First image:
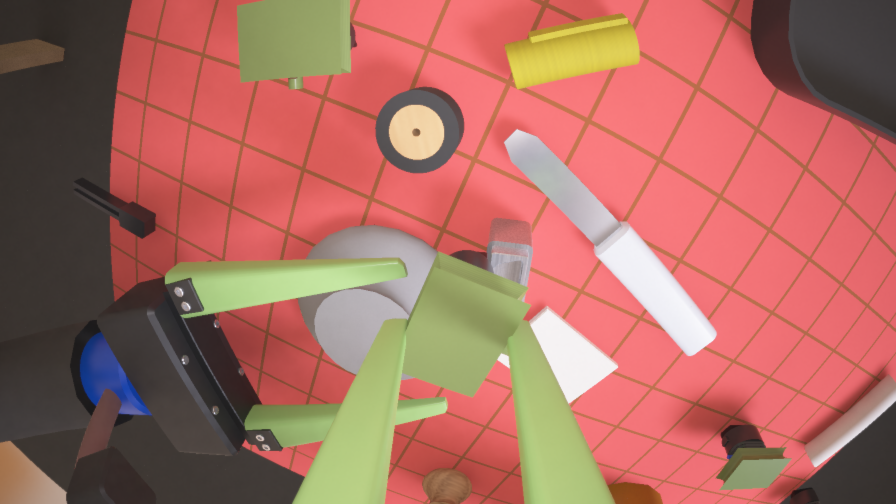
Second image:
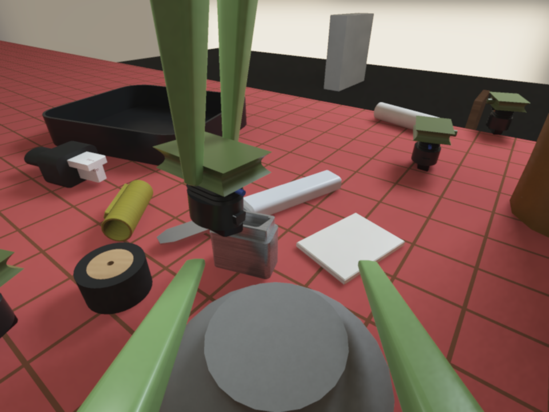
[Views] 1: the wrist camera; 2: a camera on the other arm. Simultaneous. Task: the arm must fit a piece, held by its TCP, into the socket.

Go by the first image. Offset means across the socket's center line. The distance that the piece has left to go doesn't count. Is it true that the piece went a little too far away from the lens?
No

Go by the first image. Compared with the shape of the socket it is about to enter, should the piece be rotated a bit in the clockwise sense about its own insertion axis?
No

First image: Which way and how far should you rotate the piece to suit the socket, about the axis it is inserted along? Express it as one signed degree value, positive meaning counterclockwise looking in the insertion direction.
+18°

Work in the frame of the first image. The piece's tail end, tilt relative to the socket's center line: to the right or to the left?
Right

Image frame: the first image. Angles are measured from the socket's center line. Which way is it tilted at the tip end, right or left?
left
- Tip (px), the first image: (463, 275)
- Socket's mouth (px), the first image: (504, 289)
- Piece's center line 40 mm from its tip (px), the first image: (455, 337)
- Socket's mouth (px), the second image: (243, 217)
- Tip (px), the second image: (217, 226)
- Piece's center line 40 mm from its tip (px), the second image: (212, 151)
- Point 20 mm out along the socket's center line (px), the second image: (241, 186)
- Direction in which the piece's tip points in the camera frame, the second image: [-0.04, 0.86, 0.51]
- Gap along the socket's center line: 4.9 mm
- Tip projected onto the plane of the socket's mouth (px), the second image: (218, 233)
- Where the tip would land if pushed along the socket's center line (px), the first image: (464, 269)
